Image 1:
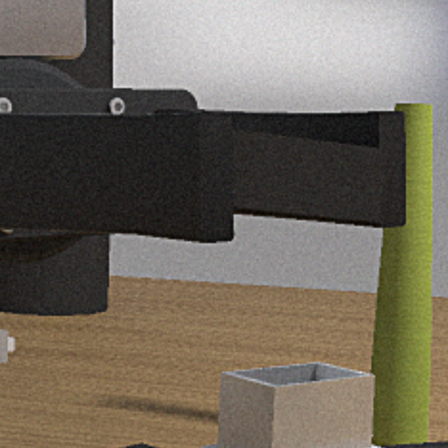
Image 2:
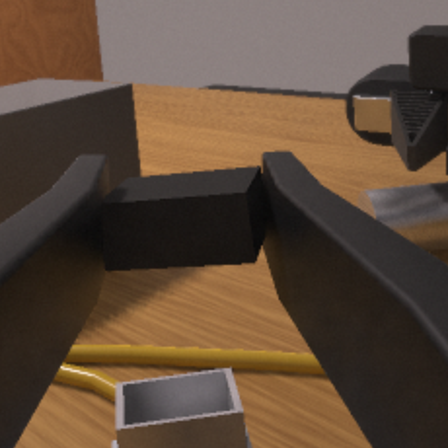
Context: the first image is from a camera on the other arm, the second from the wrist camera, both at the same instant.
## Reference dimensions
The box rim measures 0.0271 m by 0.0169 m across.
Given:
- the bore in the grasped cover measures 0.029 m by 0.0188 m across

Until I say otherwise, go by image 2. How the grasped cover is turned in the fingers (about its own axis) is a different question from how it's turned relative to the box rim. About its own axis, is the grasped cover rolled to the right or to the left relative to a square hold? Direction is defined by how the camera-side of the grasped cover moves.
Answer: left

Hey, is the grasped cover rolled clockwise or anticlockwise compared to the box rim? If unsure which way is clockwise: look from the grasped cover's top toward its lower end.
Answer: clockwise

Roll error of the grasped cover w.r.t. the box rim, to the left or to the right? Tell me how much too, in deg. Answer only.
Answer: left, 19°

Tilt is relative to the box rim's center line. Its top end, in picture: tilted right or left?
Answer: left

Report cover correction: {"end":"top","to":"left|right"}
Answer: {"end":"top","to":"right"}

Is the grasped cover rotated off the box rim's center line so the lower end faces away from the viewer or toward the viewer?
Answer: toward

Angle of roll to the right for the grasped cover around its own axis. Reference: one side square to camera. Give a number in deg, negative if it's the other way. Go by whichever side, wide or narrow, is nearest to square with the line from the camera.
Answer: -16

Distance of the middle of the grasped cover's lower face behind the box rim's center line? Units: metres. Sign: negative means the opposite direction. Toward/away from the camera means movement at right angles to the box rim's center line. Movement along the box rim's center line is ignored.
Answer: 0.0000
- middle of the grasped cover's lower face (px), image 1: (281, 210)
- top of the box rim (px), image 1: (298, 373)
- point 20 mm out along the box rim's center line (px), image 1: (302, 276)
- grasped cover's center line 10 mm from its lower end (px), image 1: (288, 160)
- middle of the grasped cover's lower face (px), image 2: (190, 249)
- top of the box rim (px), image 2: (176, 396)
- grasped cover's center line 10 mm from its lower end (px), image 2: (184, 204)
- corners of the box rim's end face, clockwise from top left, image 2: (116, 383), (230, 367), (243, 411), (115, 429)
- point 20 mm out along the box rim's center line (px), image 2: (168, 310)
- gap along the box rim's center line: 0.0333 m
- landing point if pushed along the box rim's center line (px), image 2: (204, 393)
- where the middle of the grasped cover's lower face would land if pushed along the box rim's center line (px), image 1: (274, 376)
